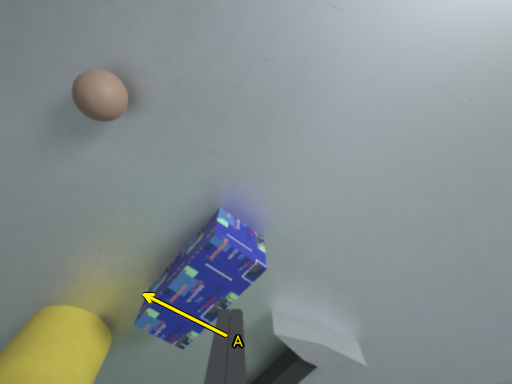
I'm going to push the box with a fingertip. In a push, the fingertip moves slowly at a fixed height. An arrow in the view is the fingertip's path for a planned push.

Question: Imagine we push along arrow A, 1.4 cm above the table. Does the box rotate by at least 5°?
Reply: Yes.
